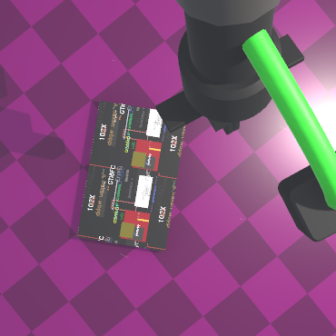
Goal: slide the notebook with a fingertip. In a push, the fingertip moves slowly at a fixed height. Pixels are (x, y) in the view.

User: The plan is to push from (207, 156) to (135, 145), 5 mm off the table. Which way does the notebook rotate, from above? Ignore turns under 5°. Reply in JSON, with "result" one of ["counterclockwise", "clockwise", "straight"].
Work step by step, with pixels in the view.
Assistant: In the view, it goes mostly left.
The center of mass is at (132, 175).
The push's line passes above the center of mass.
Pushing left, above the center of mass, turns it counterclockwise.
Answer: {"result": "counterclockwise"}
